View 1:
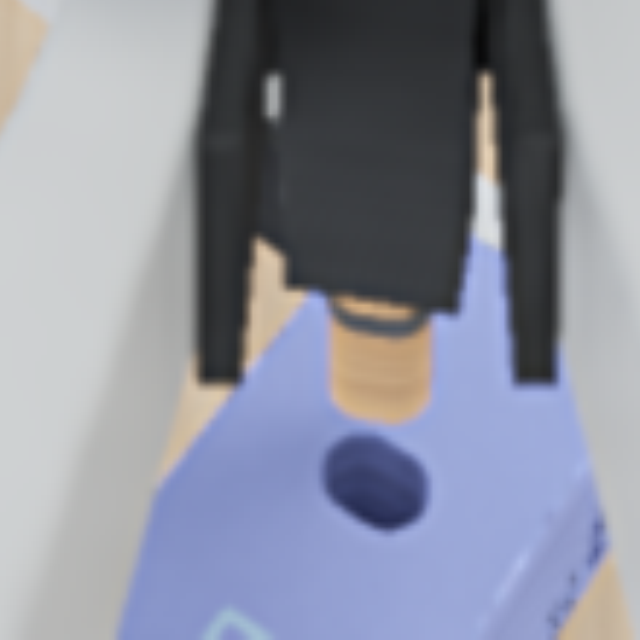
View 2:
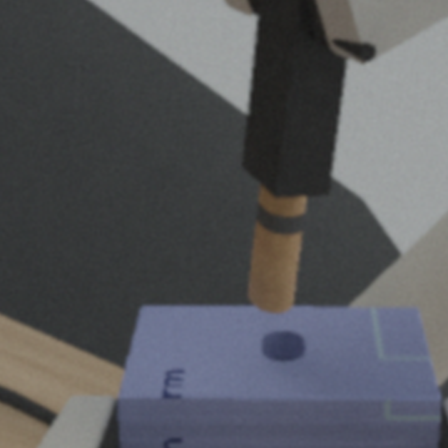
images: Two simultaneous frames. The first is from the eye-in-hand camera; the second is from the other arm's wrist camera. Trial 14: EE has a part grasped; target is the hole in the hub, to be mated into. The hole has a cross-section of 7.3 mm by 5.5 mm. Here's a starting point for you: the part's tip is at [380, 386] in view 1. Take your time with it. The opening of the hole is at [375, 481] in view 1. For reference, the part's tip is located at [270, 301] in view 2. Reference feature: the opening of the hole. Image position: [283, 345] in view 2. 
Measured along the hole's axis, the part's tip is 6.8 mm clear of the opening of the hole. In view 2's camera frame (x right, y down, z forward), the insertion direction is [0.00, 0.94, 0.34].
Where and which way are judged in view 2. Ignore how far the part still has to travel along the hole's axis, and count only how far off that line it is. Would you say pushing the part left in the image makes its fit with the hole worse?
Yes
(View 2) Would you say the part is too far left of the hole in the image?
Yes
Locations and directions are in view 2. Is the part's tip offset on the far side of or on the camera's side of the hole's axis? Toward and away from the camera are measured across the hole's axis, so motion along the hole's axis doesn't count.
camera's side
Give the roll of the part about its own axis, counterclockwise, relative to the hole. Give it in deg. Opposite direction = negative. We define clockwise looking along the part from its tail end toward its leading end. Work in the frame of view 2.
24
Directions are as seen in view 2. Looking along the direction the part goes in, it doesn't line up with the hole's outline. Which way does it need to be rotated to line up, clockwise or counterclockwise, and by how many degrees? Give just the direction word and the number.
clockwise 24
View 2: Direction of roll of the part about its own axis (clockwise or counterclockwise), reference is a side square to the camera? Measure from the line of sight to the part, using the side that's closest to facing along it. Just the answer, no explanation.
counterclockwise
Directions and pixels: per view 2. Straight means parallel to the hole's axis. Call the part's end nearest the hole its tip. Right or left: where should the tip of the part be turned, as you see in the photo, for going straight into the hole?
right
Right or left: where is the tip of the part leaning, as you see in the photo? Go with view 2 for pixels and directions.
left
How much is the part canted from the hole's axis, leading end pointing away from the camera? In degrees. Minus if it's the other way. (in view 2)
-1
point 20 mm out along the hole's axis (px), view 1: [389, 281]
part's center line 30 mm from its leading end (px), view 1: [382, 107]
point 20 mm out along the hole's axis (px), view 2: [284, 197]
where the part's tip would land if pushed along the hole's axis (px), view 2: [269, 350]
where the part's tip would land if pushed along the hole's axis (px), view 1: [375, 451]
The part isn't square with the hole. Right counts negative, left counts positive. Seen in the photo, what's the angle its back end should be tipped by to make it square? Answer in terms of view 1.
-2°
